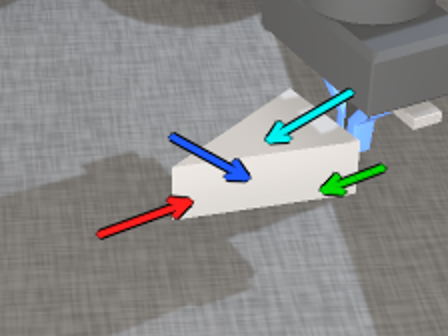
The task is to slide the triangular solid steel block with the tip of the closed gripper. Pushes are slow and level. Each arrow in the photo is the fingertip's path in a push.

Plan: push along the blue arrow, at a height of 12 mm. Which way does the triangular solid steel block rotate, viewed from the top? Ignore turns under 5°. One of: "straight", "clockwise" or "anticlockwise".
anticlockwise
